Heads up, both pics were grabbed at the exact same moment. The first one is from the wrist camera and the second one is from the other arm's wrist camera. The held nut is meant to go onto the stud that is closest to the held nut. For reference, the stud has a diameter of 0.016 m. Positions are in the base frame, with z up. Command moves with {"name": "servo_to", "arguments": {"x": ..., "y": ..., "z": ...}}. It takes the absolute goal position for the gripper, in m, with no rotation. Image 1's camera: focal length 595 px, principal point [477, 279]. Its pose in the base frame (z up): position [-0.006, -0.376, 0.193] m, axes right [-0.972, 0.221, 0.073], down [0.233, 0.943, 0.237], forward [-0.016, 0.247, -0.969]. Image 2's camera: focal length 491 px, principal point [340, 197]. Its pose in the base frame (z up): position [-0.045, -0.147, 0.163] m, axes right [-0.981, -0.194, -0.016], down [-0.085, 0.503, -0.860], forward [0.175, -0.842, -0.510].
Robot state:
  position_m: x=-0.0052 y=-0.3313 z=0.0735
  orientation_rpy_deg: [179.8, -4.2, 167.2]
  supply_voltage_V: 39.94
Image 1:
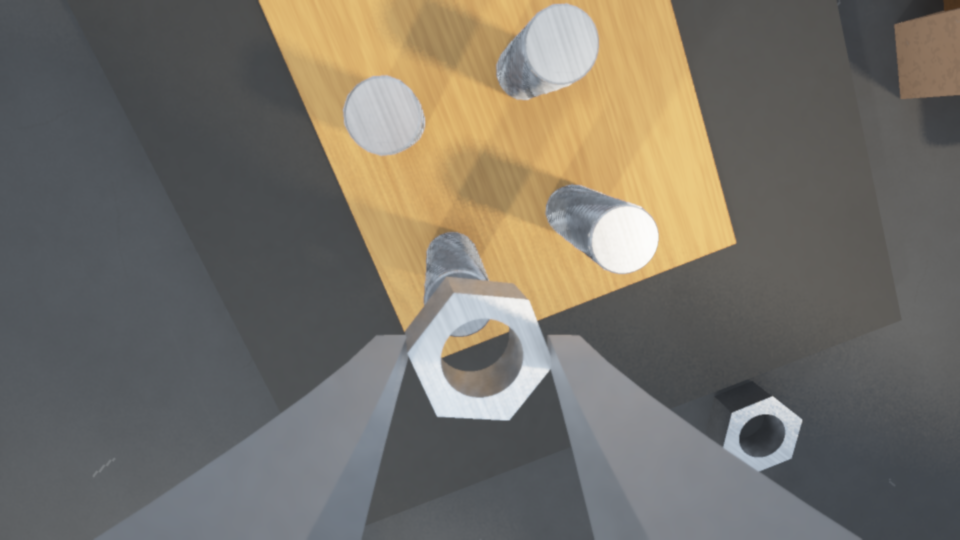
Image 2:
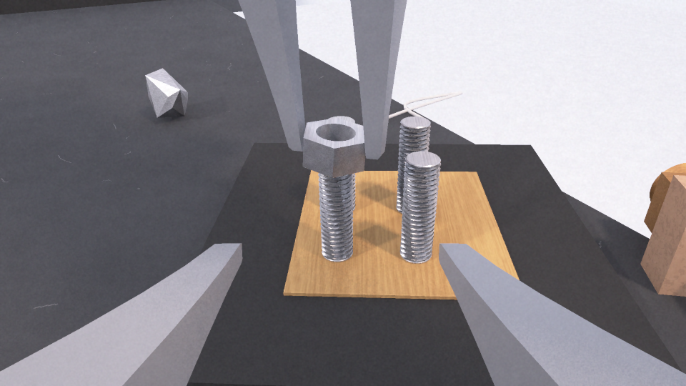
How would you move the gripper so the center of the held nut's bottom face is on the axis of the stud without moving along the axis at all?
{"name": "servo_to", "arguments": {"x": -0.0041, "y": -0.3384, "z": 0.0735}}

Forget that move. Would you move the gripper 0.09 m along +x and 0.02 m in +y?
{"name": "servo_to", "arguments": {"x": 0.0848, "y": -0.3113, "z": 0.0735}}
